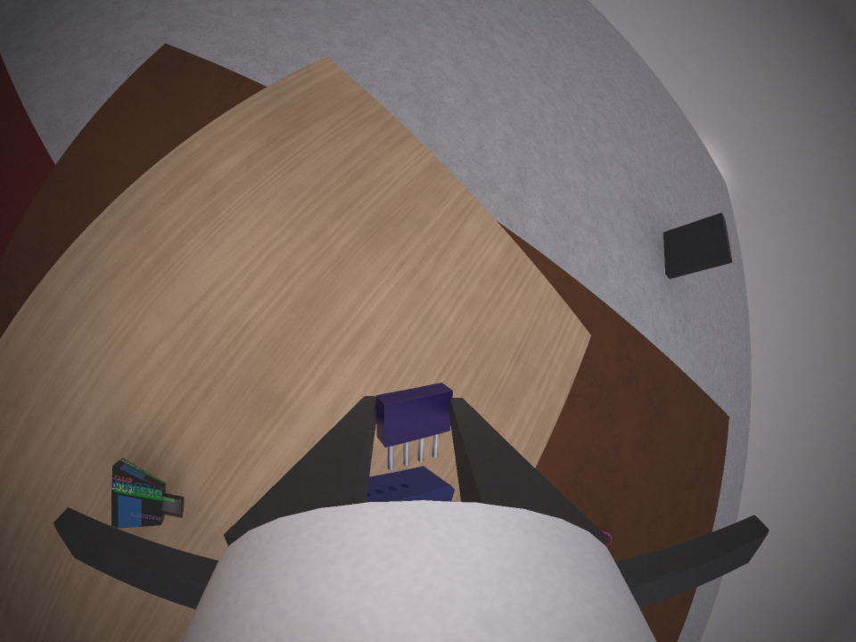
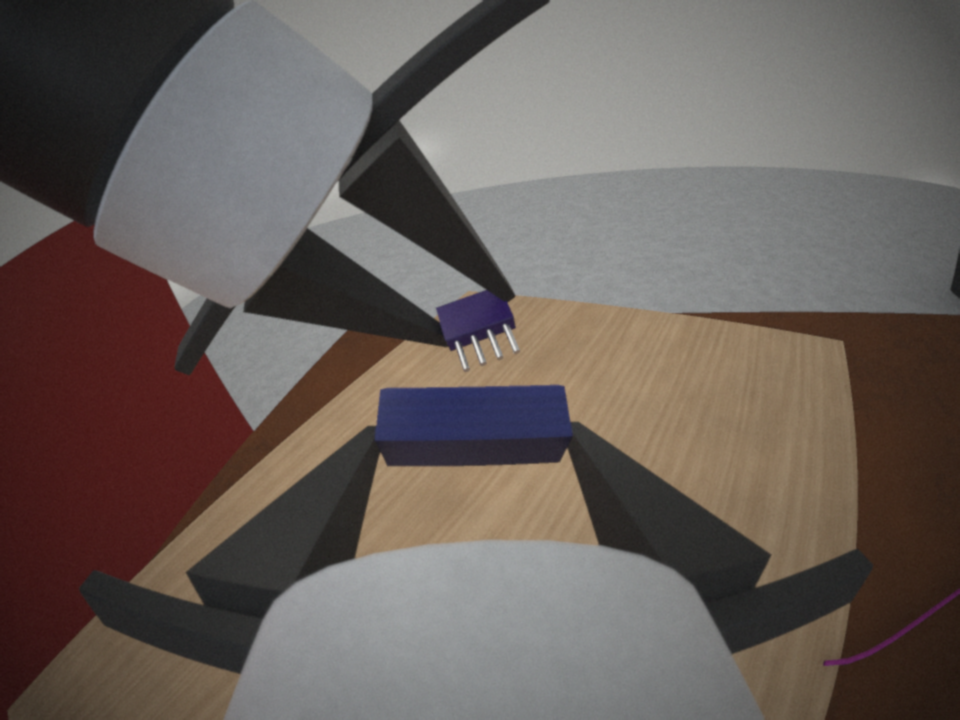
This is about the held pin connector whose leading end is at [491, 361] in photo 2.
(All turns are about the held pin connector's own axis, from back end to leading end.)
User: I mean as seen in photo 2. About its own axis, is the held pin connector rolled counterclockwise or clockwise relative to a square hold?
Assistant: Clockwise
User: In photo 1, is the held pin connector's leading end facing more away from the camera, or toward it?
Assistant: Away
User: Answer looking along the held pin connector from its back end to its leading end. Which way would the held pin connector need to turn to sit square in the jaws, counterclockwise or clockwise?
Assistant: Clockwise
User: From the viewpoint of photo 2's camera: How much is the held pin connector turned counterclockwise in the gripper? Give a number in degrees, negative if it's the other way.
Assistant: -27
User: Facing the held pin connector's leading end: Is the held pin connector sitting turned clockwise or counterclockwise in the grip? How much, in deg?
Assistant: Clockwise, 27°
